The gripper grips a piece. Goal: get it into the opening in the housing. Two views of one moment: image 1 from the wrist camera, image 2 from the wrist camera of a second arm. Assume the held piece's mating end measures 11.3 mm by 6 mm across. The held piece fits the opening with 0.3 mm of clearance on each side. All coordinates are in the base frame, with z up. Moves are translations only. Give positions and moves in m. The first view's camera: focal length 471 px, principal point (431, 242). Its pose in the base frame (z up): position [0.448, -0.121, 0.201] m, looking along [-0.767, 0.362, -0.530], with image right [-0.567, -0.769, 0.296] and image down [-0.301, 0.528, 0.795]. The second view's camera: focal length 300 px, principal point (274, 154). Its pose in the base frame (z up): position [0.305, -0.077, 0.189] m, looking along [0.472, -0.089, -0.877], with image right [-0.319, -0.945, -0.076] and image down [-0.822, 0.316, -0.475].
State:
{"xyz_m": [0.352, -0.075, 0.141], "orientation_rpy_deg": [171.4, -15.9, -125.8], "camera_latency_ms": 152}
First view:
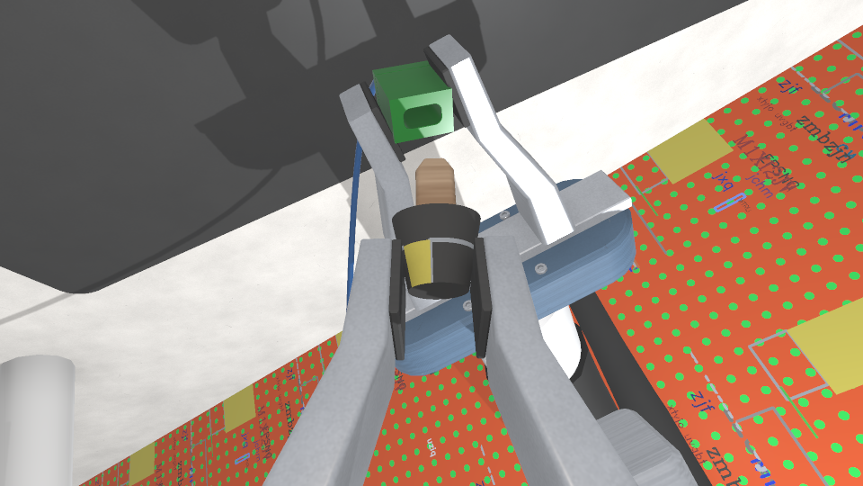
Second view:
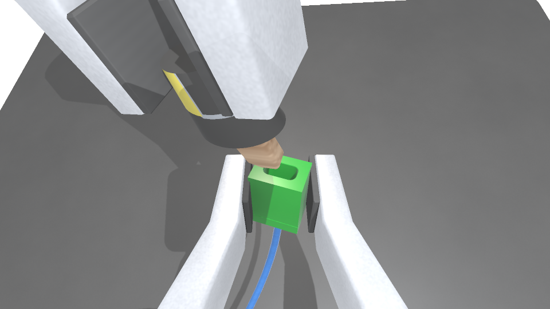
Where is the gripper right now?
[0.352, -0.075, 0.141]
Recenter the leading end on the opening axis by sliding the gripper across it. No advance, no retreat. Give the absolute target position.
[0.359, -0.081, 0.138]
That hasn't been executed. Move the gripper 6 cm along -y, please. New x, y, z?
[0.352, -0.135, 0.141]
